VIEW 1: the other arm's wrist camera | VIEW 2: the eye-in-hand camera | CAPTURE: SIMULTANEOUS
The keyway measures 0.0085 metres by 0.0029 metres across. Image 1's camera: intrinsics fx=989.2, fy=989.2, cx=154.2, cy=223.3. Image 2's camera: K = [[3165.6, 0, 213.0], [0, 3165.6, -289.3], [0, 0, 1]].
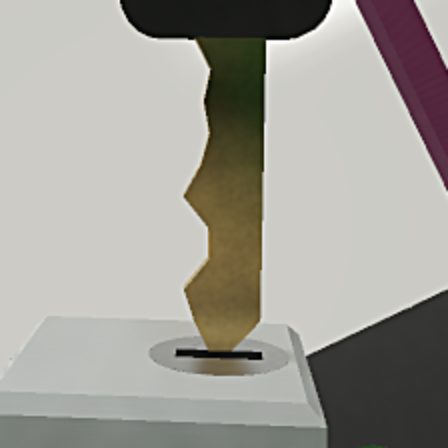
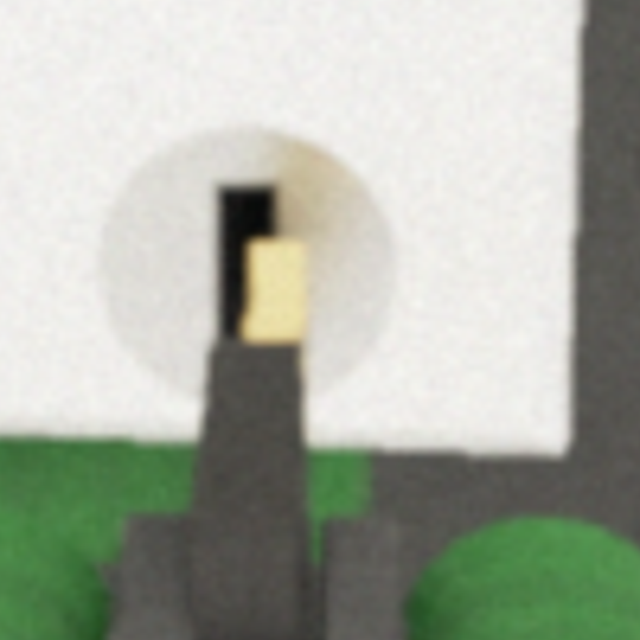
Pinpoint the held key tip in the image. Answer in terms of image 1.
[219, 348]
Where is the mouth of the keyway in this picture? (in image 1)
[218, 354]
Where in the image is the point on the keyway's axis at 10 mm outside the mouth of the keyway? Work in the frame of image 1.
[221, 254]
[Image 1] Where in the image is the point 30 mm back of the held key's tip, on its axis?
[224, 42]
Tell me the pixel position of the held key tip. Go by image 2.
[283, 273]
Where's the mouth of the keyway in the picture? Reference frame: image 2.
[246, 269]
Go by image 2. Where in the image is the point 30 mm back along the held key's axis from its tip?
[269, 565]
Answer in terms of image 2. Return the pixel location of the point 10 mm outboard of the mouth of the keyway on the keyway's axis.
[231, 355]
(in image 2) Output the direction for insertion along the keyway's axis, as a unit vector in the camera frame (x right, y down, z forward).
[0.07, -0.19, 0.98]
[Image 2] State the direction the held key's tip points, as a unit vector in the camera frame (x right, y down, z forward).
[0.04, -0.18, 0.98]
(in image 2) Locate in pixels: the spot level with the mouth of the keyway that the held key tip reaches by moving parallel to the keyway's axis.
[283, 272]
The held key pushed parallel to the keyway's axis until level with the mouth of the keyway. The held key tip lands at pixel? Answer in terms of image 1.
[219, 350]
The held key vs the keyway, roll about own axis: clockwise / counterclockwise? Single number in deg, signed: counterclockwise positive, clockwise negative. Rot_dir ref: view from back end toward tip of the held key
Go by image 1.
3
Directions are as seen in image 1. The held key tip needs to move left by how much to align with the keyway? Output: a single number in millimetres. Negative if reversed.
0
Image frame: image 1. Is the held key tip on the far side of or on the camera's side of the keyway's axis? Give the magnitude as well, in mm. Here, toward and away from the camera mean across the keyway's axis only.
far side, 2 mm
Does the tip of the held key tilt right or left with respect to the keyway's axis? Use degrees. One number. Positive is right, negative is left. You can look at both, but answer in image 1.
1
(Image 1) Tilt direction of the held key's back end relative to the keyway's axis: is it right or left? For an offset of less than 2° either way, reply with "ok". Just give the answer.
ok
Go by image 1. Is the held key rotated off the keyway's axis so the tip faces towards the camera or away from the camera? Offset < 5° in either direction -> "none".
none
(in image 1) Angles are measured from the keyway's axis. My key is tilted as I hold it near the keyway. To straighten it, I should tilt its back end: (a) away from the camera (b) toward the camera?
b
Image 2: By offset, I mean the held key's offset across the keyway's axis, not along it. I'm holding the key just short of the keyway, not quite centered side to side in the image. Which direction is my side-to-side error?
Rightward.
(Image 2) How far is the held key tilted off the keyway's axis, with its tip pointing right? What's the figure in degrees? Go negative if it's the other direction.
-2
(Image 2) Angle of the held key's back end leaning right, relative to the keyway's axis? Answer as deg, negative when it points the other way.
2
